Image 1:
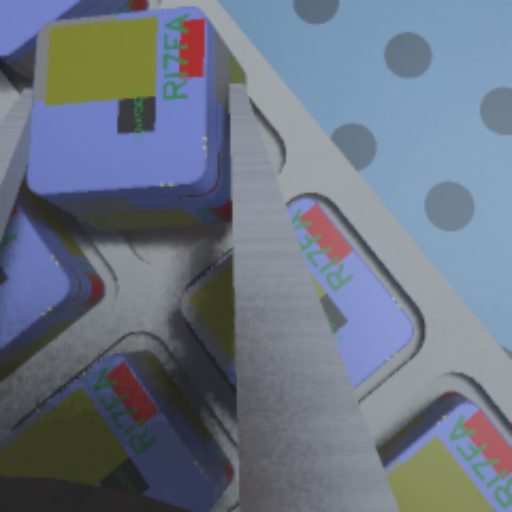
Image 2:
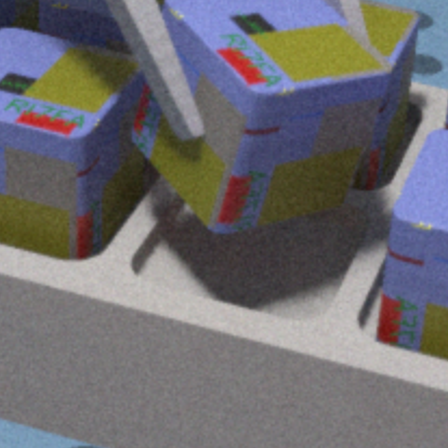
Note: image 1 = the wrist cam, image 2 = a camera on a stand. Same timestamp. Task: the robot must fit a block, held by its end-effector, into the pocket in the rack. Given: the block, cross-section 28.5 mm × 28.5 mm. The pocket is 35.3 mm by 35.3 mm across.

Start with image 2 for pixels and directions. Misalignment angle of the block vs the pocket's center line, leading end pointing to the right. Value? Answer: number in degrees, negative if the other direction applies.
-10.5
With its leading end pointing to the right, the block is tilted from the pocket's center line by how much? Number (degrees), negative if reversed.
-10.5
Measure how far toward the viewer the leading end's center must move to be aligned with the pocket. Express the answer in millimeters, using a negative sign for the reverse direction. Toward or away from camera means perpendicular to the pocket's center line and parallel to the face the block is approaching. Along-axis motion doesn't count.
1
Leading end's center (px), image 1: [169, 146]
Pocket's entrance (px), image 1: [170, 145]
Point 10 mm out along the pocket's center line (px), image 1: [161, 136]
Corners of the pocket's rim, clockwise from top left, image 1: [45, 131], [187, 20], [299, 159], [151, 278]
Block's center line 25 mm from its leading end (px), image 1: [123, 103]
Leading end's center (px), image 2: [239, 168]
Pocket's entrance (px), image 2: [254, 241]
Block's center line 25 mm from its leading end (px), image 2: [276, 46]
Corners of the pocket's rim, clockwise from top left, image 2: [196, 166], [377, 210], [320, 327], [119, 275]
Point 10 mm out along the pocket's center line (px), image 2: [257, 194]
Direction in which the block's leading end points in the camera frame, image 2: [-0.29, 0.80, 0.52]
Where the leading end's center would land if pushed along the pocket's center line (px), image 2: [234, 237]
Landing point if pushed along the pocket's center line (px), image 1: [182, 158]
